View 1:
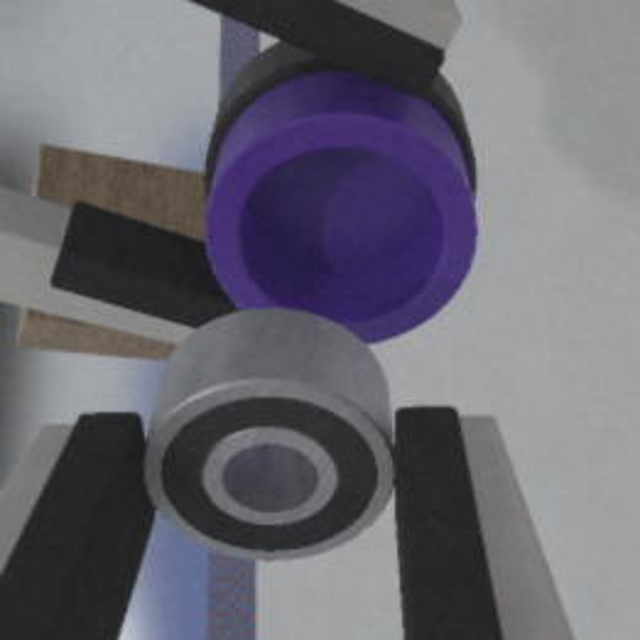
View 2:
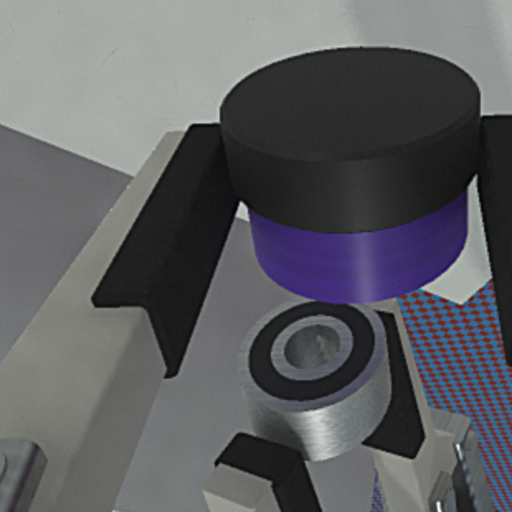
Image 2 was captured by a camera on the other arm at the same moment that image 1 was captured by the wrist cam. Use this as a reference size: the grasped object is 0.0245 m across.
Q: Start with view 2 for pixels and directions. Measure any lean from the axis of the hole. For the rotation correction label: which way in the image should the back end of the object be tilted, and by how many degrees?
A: Left, 2°
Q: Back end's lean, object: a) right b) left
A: a
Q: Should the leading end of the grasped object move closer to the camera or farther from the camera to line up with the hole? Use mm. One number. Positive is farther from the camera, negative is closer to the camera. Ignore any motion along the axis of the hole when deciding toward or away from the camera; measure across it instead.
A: 2.0
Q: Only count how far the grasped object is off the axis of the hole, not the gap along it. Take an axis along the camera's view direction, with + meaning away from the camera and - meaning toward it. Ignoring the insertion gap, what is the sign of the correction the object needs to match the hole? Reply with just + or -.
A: +
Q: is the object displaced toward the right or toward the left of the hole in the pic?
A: toward the left
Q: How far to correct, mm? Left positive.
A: -9.9 mm
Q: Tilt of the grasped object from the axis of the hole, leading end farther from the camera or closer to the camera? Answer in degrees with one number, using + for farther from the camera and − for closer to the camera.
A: 1
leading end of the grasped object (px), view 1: [275, 402]
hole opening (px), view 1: [342, 242]
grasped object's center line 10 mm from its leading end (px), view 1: [271, 468]
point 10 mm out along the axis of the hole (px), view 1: [342, 290]
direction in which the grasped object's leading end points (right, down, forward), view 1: [-0.05, -0.59, 0.81]
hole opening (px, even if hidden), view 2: [362, 228]
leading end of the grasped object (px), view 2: [312, 346]
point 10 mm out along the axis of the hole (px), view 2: [366, 277]
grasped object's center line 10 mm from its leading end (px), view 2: [320, 388]
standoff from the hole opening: 20.9 mm
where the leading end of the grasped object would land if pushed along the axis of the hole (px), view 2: [298, 245]
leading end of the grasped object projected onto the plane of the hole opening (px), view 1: [284, 290]
